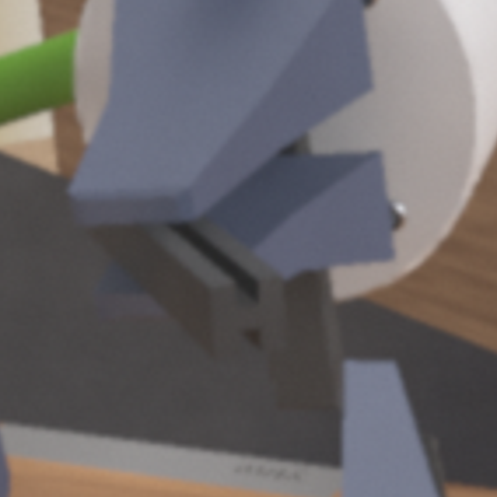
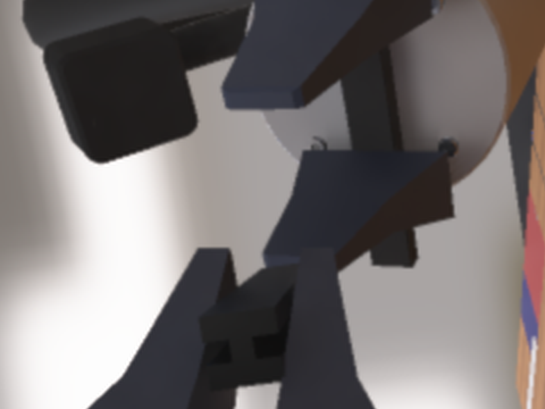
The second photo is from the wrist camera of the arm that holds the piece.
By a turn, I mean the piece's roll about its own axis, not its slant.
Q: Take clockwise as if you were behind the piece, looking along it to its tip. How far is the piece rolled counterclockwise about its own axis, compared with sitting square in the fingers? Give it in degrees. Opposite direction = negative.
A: 7.9
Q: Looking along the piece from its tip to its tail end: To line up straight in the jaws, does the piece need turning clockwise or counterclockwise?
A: Counterclockwise
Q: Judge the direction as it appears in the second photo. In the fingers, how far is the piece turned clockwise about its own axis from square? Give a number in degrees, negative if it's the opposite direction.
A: -7.9
